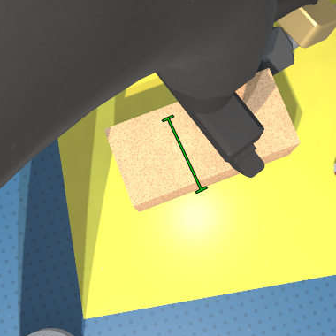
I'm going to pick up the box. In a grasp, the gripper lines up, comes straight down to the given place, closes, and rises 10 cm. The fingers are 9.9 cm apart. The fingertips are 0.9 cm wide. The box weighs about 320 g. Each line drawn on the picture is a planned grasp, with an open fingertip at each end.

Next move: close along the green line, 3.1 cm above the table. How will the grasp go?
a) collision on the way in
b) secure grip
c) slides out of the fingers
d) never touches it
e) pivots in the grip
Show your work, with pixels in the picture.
Open fingertips: [168, 118] and [201, 189]
Way in: a finger hits the box at [169, 108].
Answer: a
